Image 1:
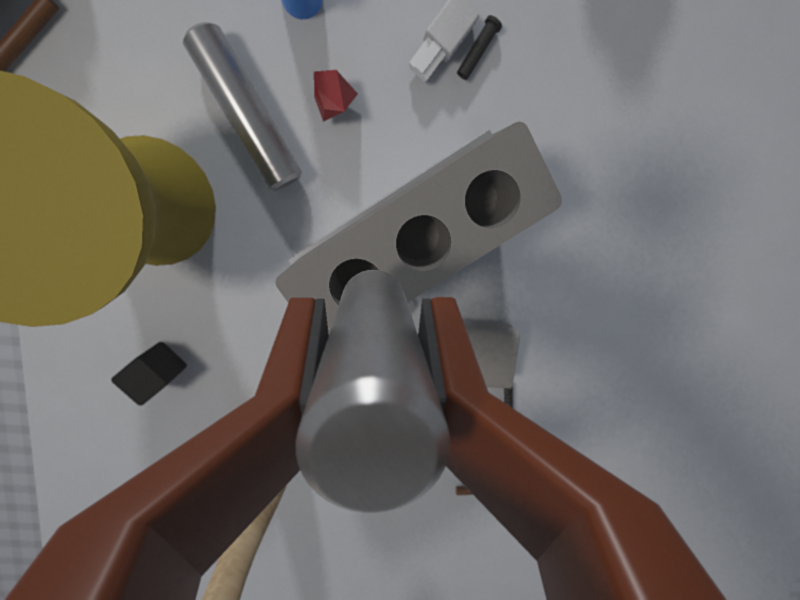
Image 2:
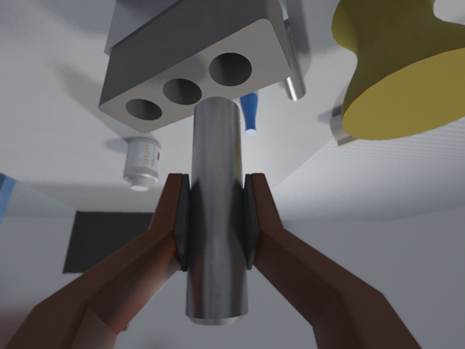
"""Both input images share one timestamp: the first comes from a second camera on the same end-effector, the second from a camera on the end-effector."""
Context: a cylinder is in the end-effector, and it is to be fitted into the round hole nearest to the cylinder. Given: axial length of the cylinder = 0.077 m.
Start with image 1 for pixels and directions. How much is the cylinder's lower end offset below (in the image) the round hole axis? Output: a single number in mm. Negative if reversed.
-0.3

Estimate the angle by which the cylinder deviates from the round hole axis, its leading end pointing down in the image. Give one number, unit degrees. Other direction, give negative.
0
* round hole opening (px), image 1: (356, 285)
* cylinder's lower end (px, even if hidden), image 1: (373, 299)
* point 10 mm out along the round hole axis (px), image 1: (355, 292)
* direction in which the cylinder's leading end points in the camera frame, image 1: [-0.06, -0.25, 0.97]
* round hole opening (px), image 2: (230, 70)
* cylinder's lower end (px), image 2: (217, 108)
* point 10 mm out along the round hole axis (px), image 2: (230, 88)
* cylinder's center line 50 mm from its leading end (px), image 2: (217, 228)
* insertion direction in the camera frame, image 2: [-0.02, -0.93, 0.36]
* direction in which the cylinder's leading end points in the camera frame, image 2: [-0.02, -0.93, 0.36]
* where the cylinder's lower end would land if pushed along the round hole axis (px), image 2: (217, 71)
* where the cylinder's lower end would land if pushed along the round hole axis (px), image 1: (373, 284)

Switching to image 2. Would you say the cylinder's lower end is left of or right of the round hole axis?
left
